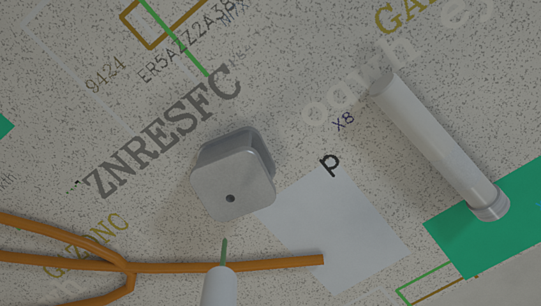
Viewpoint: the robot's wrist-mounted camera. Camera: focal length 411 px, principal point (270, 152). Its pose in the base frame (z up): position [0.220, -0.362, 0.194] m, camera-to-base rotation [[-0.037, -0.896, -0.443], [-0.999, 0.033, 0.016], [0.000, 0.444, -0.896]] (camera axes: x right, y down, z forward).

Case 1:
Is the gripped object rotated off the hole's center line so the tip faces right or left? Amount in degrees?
left, 1°

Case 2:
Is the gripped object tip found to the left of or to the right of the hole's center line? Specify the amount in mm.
right, 1 mm

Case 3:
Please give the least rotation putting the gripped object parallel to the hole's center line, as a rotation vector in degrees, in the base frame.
[-4, -15, 0]

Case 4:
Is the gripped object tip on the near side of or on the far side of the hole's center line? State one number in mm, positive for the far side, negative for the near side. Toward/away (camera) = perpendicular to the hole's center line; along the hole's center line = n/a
1

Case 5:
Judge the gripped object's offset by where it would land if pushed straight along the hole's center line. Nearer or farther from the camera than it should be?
farther

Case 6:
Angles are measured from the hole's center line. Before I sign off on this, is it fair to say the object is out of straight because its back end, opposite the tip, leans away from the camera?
No

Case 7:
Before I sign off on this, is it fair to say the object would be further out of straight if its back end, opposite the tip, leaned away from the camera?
No

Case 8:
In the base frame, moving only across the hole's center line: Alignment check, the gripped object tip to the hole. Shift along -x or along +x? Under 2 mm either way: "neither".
neither

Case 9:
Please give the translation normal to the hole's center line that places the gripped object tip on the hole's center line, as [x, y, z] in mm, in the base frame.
[1.5, 0.2, 0.0]
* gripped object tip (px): (225, 237)
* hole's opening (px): (230, 198)
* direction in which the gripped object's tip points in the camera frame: [-0.07, -0.20, 0.98]
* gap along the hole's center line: 28 mm
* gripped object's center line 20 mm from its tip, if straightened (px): (219, 271)
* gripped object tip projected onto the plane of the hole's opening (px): (231, 201)
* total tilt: 15°
